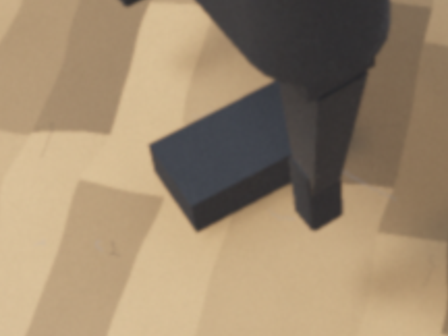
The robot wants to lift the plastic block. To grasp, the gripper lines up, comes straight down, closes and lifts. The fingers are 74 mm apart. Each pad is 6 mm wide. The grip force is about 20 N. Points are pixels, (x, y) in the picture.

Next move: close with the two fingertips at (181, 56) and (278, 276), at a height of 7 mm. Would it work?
Yes.
